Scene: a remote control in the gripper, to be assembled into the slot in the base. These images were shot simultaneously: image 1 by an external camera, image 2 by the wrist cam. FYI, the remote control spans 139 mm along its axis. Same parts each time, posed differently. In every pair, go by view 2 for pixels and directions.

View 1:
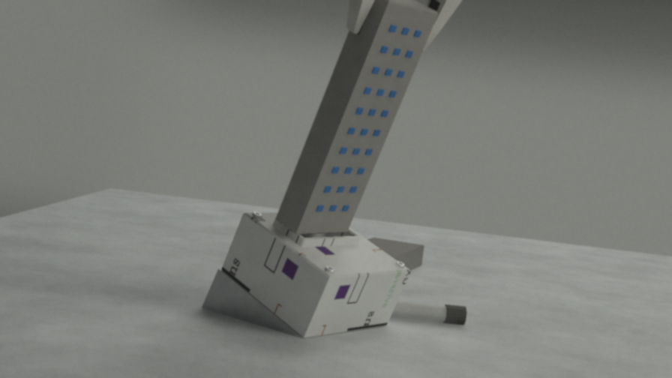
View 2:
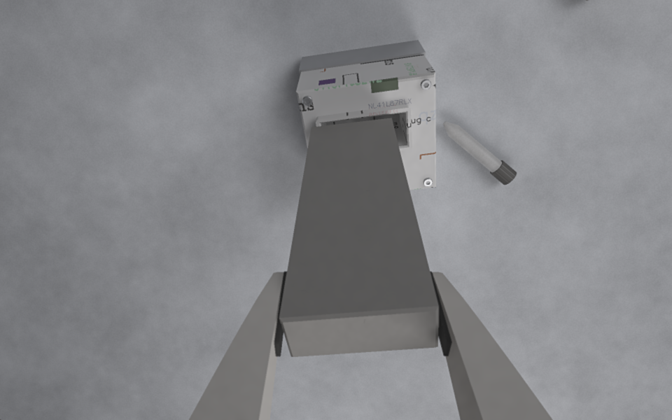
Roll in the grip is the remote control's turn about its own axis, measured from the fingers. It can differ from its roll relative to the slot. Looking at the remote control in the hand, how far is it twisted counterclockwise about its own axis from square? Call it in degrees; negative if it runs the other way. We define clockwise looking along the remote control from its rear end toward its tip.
8
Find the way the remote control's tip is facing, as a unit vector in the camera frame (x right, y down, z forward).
[0.02, -0.56, 0.83]

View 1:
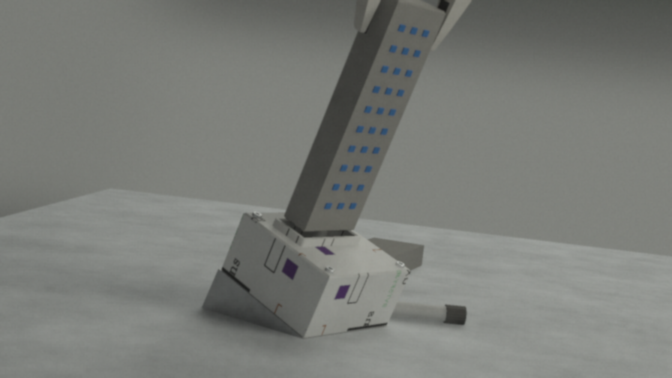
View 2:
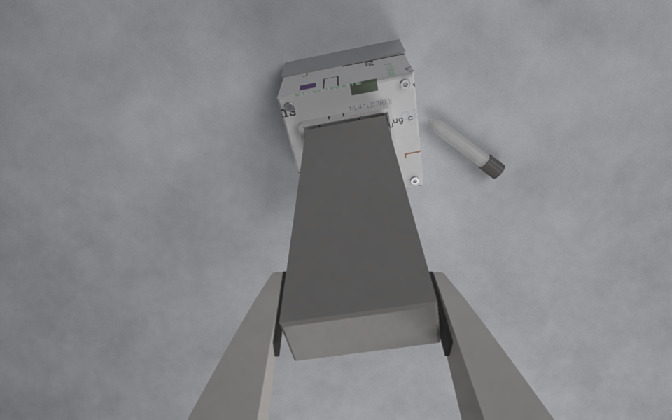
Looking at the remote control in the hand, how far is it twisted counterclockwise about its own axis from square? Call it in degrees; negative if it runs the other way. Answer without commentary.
11
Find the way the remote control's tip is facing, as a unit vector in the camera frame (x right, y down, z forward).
[-0.01, -0.56, 0.83]

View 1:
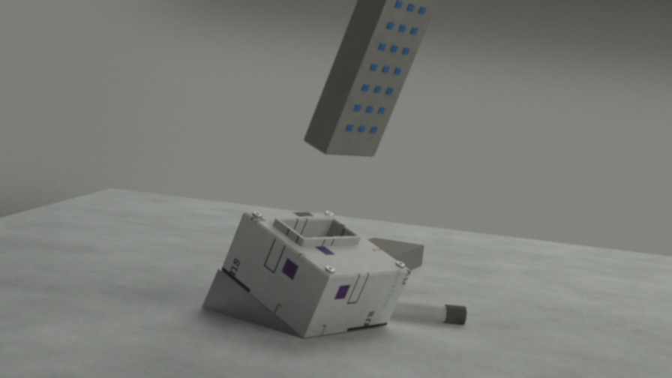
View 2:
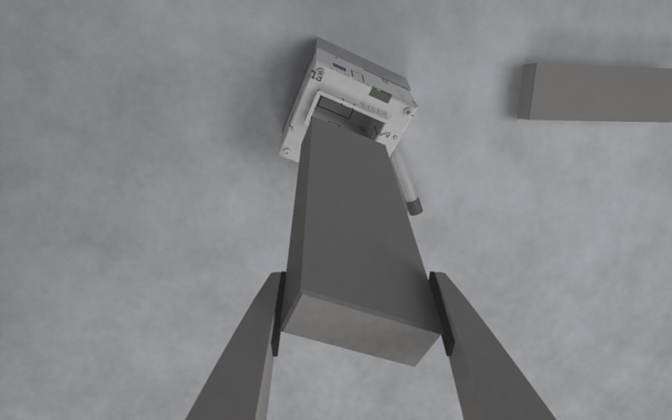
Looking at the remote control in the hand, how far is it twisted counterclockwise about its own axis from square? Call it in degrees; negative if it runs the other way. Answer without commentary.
-23
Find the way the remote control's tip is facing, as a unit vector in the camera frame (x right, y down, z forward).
[-0.02, -0.53, 0.85]

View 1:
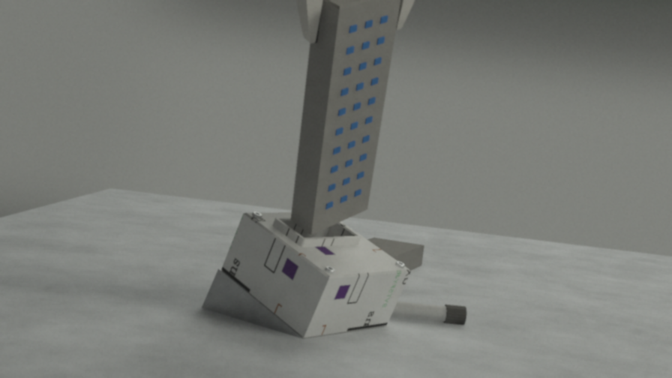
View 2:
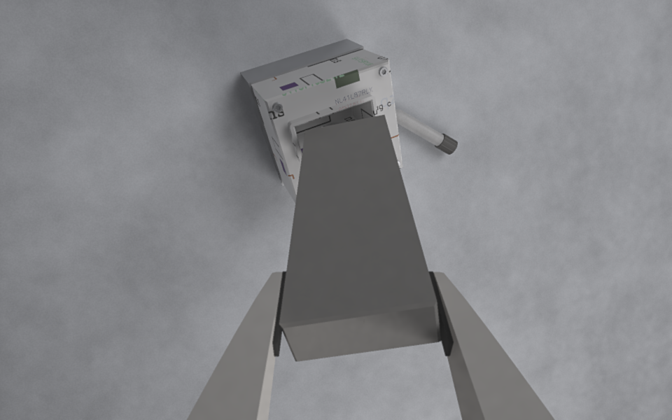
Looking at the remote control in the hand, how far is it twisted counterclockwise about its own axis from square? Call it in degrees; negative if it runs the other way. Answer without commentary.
12
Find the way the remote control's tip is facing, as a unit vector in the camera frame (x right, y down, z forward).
[-0.01, -0.56, 0.83]
